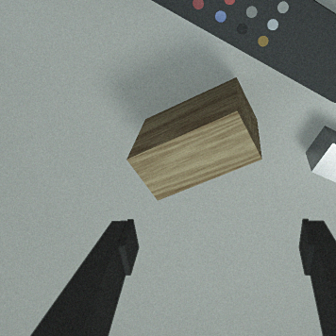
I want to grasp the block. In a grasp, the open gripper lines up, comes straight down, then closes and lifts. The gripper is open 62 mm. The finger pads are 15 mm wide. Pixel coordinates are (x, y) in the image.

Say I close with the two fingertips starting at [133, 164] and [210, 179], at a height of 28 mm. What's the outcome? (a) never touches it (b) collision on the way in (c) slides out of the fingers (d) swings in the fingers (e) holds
c
